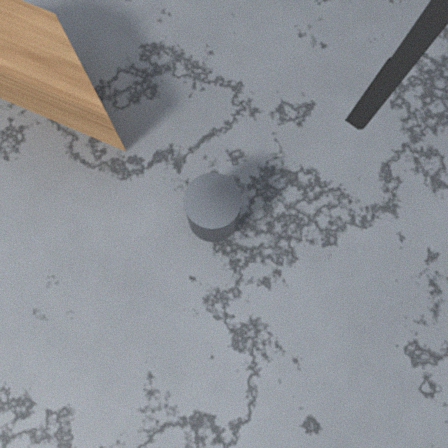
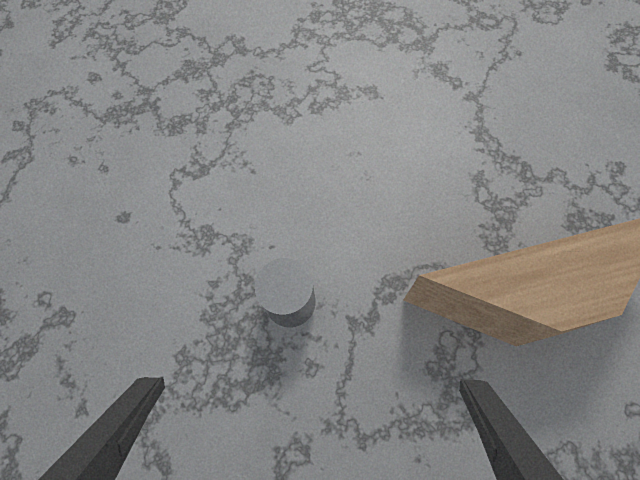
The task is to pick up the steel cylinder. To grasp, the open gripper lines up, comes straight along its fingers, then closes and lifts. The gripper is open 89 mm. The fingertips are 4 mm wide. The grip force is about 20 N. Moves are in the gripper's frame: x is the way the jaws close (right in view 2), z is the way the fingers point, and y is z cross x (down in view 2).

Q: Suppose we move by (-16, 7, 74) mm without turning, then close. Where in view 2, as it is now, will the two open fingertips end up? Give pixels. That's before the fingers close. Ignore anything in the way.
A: (194, 296) and (377, 297)

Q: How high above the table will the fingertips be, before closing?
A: 21 mm

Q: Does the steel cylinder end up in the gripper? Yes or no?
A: Yes

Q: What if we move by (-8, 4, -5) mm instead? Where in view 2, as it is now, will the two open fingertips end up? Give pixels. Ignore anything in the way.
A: (132, 403) and (433, 406)

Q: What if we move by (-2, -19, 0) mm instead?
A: (151, 327) and (460, 328)

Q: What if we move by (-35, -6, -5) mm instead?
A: (38, 373) and (343, 376)

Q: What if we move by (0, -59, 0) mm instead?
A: (135, 190) and (481, 188)

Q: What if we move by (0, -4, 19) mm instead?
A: (186, 335) and (444, 337)

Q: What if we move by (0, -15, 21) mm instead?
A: (183, 305) and (445, 306)

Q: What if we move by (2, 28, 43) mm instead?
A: (218, 373) and (428, 375)
